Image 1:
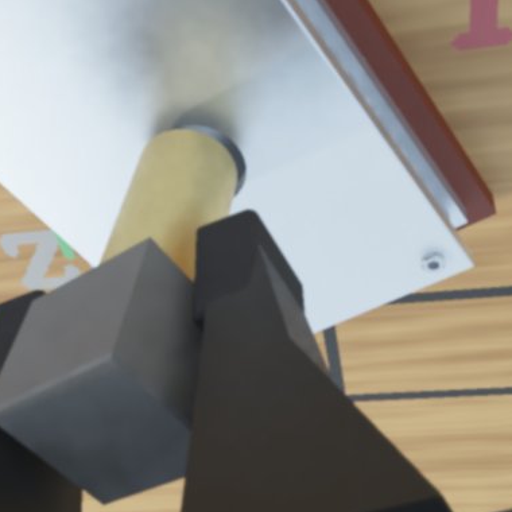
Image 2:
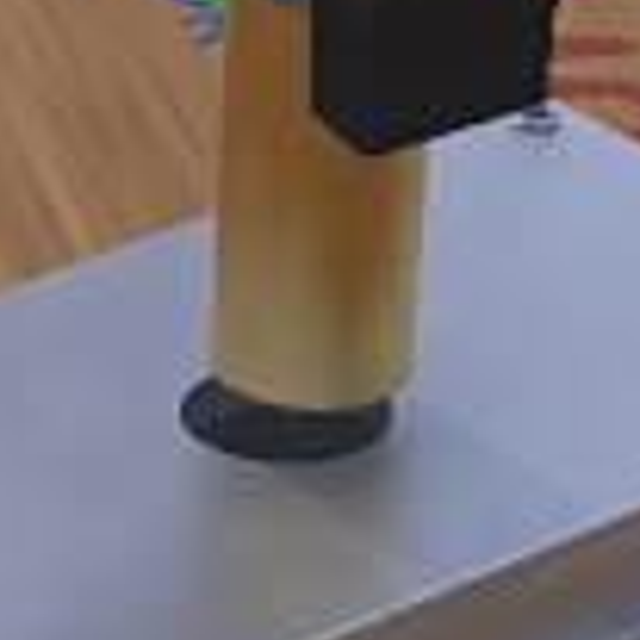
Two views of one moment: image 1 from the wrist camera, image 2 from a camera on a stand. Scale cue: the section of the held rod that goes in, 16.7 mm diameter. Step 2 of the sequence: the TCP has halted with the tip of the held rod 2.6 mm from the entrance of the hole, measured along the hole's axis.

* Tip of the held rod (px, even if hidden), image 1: (189, 168)
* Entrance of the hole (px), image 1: (196, 168)
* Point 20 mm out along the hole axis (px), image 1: (180, 246)
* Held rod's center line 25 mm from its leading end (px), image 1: (160, 264)
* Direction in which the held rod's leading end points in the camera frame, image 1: [0.14, -0.70, 0.70]
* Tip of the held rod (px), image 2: (309, 378)
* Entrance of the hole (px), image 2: (286, 411)
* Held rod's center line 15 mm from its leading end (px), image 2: (320, 209)
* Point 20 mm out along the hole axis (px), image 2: (289, 190)
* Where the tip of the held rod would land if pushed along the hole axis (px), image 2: (309, 406)
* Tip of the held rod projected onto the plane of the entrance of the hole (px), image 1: (191, 159)

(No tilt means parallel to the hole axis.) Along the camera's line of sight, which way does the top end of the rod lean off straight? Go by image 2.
Away from the camera

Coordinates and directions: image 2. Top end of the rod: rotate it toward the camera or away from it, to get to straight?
Toward

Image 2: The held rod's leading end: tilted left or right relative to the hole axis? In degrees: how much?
2.3 degrees left

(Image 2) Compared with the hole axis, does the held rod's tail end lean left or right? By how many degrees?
2.3 degrees right

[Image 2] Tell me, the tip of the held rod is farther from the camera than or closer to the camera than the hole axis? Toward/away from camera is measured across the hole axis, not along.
Farther

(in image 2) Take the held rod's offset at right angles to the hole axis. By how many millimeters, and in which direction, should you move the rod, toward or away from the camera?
1 mm toward the camera

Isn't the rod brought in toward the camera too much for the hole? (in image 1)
Yes

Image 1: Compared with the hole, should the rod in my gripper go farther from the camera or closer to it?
It should go farther from the camera.
